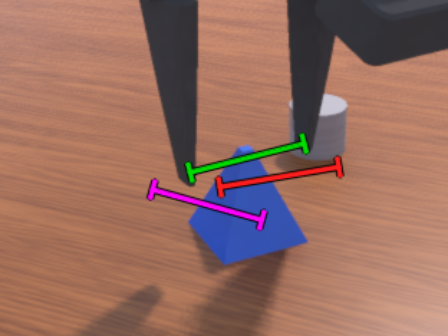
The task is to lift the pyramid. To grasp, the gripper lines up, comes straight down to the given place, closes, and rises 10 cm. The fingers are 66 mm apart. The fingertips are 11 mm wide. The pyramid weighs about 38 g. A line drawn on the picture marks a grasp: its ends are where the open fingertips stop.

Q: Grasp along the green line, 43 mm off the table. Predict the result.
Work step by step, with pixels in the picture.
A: Open fingertips: (190, 172) and (304, 143)
Way in: clear.
The fingers overlap it by 5 mm from their tips.
Width at the pads: 10 mm
Once gripped, the pads press on it about 25° from head-on.
Weight: about 38 g
Center of mass: (246, 209), 0 mm horizontally from the middle of where it's gripped
The pads can hold that.
Answer: It's held firmly, and lifts cleanly.
